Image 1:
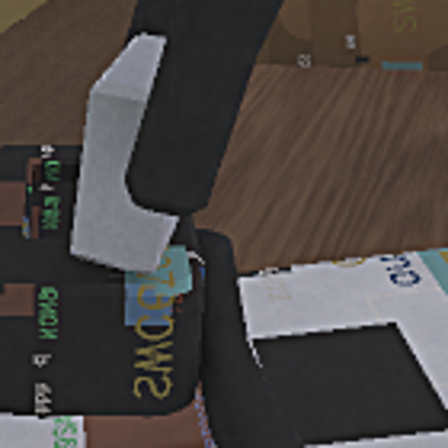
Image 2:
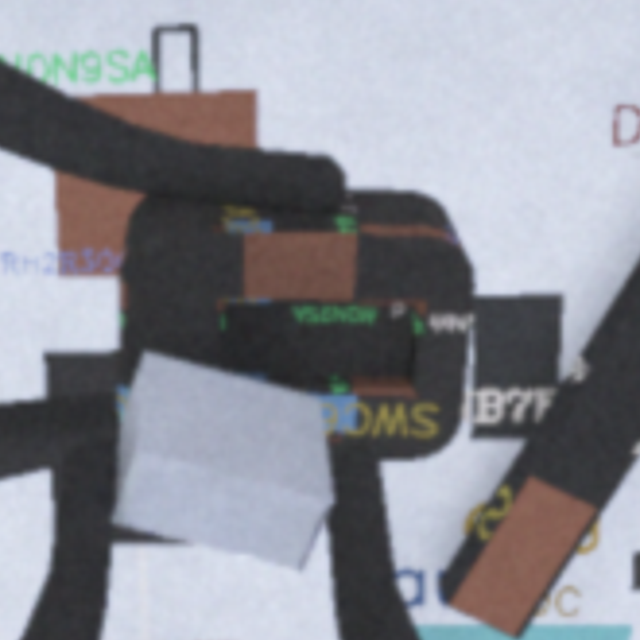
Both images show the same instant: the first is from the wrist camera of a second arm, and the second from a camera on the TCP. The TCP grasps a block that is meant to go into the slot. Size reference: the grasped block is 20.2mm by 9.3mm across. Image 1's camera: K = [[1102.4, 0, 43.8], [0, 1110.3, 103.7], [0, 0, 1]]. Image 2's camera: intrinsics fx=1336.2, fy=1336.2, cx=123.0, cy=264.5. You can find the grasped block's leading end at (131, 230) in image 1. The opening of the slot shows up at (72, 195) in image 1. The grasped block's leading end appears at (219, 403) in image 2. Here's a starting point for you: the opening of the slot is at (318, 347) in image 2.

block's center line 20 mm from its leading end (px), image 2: (221, 516)
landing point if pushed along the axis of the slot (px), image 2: (219, 400)
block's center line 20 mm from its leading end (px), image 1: (155, 65)
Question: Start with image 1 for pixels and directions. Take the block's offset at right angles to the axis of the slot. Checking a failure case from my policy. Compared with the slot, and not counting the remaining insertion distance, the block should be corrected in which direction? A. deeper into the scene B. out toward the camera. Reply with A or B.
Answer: A
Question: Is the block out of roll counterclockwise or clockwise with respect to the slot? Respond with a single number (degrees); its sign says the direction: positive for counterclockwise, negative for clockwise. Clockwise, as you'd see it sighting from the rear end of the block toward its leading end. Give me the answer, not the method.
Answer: -16
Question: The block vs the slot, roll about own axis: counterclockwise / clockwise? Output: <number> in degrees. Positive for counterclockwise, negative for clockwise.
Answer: -16
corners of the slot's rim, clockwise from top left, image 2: (223, 303), (419, 307), (412, 391), (221, 387)
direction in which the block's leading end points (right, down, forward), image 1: [-0.10, 0.93, 0.36]
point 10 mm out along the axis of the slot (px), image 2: (326, 389)
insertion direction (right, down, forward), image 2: [0.06, -0.37, 0.93]
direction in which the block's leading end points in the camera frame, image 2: [0.06, -0.46, 0.88]
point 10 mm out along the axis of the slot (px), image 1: (72, 119)
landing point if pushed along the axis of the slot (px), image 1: (131, 236)
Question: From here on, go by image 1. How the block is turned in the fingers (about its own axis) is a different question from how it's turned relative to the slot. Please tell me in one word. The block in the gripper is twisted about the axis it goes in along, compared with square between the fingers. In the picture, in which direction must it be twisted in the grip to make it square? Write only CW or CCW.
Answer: CCW
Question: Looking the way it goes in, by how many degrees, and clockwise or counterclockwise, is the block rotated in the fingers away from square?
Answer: It's rotated 16° clockwise away from square.
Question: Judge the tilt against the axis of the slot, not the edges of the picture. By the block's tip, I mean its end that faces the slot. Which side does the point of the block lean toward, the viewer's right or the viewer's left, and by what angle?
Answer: The viewer's left, 6°
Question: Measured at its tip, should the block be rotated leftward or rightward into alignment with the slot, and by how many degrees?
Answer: Rightward, 6°
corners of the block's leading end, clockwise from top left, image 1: (119, 193), (177, 206), (146, 274), (80, 258)
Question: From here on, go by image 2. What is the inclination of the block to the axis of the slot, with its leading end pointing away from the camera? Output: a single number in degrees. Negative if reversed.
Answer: -6
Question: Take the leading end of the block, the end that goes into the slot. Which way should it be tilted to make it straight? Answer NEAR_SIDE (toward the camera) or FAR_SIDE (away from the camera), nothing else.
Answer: FAR_SIDE
